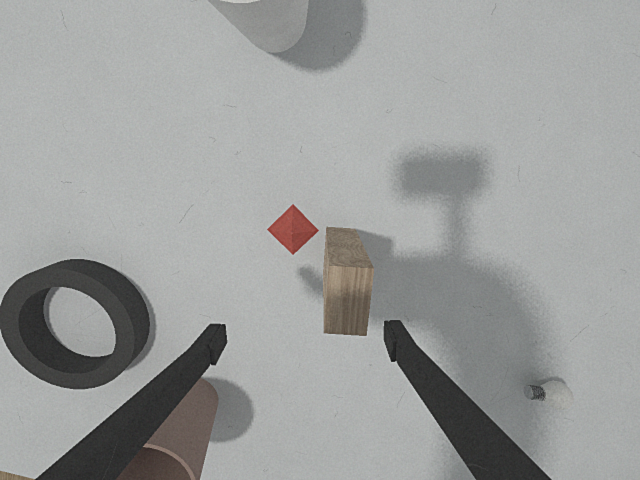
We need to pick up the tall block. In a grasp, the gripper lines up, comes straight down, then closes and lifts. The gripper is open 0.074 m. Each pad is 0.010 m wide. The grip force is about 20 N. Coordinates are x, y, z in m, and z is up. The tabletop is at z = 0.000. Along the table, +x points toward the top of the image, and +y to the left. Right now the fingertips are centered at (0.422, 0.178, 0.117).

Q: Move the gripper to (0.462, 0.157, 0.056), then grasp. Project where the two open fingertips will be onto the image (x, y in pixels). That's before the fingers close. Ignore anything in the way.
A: (283, 224) and (402, 222)

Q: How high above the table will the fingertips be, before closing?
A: 0.056 m

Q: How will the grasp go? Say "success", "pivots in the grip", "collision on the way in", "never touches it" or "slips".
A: never touches it

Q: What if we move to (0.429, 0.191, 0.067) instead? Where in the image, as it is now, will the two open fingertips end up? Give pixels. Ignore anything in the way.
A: (228, 279) and (348, 277)
